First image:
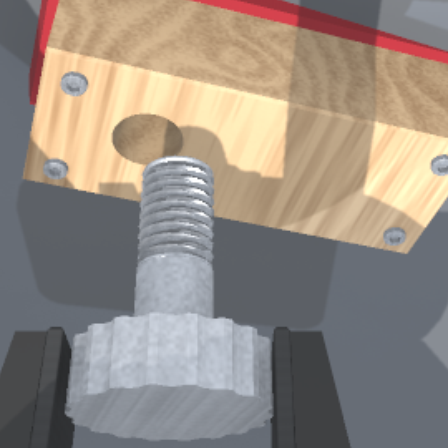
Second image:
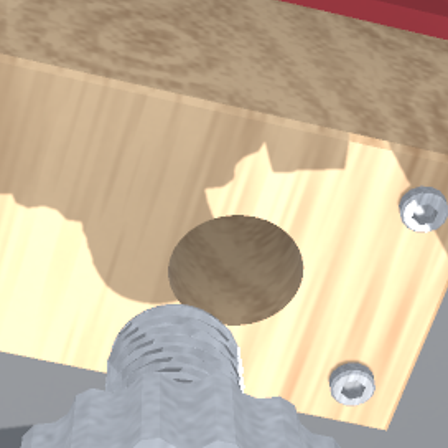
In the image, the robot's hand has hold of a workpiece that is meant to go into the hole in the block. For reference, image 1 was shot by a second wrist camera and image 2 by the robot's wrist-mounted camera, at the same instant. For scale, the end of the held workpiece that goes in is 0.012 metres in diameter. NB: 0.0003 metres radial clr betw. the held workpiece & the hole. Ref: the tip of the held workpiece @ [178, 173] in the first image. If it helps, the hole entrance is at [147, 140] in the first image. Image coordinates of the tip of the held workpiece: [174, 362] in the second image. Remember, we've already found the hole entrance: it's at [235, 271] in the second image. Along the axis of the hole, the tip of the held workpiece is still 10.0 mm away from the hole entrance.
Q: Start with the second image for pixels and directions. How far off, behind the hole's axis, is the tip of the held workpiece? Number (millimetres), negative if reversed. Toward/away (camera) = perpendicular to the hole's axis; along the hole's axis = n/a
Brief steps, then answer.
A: The second image: leading end at [174, 362], hole at [235, 271]
The first image: leading end at [178, 173], hole at [147, 140]
Let g be the gap along the axis, d the offset away from the second image's camera, and s the offset to the right in the second image
s ≈ -6.0 mm
In the second image it looks 7.5 mm out along the axis: 0.6 g + 0.8 d + 0.02 s = 7.5
In the first image it looks 4.8 mm out along the axis: 0.7 g - 0.7 d + 0.13 s = 4.8
Solving: g = 10.0 mm, d = 2.0 mm
So: 2.0

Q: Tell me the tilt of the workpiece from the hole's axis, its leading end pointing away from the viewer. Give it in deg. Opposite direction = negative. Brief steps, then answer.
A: Leading end at [174, 362]
10 mm back along its center line: [175, 418]
If it were straight, that would be at [176, 440]
The difference has a component of 20.5 px toward the viewer
At about 9.27 px/mm, that's 20.5 / 9.27 = 2.2 mm
Its rear end leans asin(2.2 / 10) = 13° that way, so its leading end points away from the viewer
So: 13
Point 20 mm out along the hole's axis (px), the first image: [137, 228]
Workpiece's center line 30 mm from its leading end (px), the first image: [172, 352]
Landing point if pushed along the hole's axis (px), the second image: [172, 292]
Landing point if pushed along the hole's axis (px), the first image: [181, 131]

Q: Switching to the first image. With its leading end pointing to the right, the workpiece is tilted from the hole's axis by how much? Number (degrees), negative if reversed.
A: -2
